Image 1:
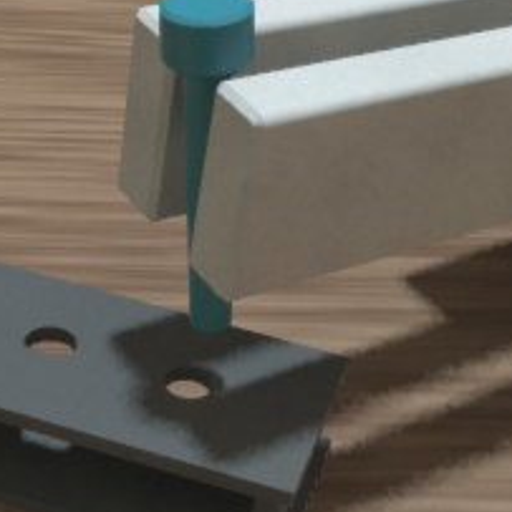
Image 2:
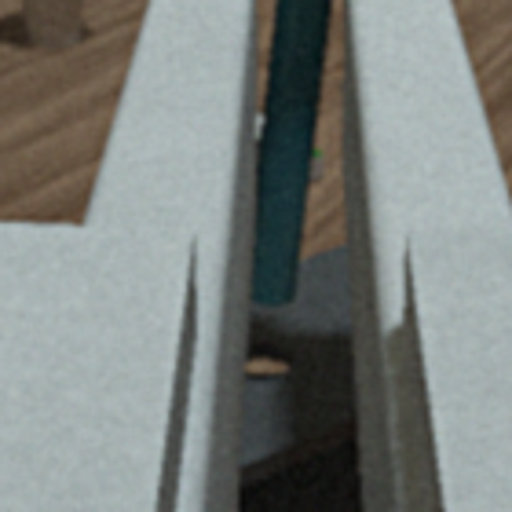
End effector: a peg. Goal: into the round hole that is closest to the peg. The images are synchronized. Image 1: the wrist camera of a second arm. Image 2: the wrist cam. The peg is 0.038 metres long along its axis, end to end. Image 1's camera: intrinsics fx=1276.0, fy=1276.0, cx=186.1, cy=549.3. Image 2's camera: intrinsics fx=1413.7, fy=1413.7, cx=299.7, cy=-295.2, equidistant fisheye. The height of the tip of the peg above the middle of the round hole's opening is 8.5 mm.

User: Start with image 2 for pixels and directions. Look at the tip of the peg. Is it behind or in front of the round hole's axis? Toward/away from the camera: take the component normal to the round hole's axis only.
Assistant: in front

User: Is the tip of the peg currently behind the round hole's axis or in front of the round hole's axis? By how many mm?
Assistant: 2 mm in front

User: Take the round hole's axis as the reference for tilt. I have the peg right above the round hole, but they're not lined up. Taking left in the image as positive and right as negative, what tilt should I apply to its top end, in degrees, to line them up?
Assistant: 4°

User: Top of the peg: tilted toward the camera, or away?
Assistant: Away

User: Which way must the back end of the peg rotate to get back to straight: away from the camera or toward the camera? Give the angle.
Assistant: Toward the camera, 4°
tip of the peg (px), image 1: (210, 319)
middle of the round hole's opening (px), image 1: (188, 382)
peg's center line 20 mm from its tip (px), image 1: (208, 166)
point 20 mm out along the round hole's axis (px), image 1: (202, 243)
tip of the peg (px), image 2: (267, 294)
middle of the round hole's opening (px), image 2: (263, 357)
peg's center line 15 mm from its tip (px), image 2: (286, 144)
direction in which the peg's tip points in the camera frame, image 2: [-0.12, 0.99, 0.03]
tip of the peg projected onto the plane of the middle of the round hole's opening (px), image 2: (264, 370)
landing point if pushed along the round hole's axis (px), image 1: (204, 375)

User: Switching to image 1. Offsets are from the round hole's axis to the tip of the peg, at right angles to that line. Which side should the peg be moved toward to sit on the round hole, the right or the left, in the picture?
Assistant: left

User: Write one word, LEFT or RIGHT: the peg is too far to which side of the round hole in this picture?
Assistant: RIGHT
